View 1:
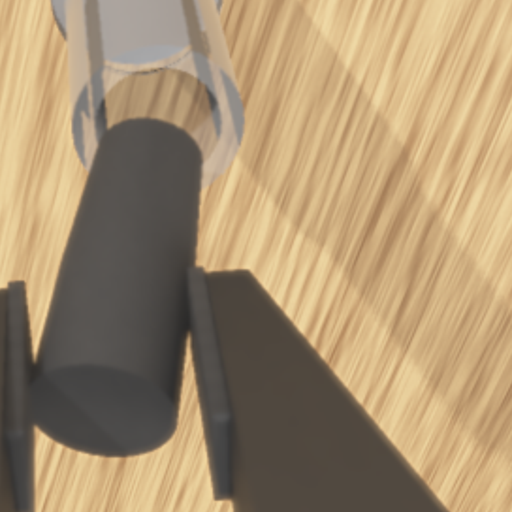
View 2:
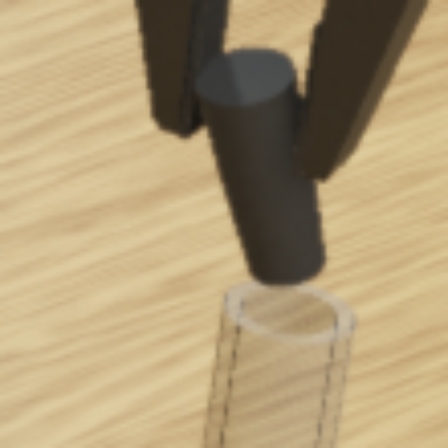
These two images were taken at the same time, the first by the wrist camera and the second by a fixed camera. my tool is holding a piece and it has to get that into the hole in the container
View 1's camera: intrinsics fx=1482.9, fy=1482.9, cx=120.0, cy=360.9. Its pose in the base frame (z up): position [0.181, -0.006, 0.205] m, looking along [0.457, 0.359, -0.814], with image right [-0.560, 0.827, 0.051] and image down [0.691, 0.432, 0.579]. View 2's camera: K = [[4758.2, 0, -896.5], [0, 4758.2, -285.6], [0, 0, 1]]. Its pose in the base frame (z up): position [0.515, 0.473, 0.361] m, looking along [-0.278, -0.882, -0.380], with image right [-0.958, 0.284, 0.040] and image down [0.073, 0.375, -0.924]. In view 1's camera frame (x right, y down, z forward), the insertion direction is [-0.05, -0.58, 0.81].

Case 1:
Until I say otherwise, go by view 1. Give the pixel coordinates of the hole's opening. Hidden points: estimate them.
(158, 126)

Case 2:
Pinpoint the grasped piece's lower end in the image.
(149, 157)

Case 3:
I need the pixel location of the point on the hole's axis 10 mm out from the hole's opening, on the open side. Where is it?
(166, 179)

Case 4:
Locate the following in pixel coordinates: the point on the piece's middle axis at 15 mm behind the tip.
(125, 286)

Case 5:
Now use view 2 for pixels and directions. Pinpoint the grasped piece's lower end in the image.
(287, 263)

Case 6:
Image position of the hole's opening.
(289, 311)

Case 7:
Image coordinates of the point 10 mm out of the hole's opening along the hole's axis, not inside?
(300, 237)

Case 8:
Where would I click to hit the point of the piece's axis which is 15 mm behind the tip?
(264, 163)

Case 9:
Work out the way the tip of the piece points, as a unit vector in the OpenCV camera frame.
[0.29, 0.84, 0.45]

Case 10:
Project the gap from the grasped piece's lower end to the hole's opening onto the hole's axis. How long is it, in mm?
6.1 mm

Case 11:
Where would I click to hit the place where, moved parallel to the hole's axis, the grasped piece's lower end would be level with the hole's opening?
(280, 307)

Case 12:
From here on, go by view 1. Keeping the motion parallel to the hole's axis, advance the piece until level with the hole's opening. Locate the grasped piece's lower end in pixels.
(145, 126)

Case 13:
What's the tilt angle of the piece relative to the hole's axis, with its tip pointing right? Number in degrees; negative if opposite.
13

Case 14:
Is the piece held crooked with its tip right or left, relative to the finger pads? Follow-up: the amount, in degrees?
12° right

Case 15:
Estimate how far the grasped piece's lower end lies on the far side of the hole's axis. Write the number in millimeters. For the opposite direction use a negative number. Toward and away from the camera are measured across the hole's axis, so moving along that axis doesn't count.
-0.2

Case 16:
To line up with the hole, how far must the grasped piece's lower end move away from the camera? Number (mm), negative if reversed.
0.2

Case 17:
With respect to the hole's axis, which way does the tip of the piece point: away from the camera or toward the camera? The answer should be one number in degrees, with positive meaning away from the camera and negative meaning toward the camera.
-15

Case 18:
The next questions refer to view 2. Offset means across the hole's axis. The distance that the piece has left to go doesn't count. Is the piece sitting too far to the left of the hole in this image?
Yes

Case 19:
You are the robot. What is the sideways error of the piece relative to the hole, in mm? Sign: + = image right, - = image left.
-1.1 mm
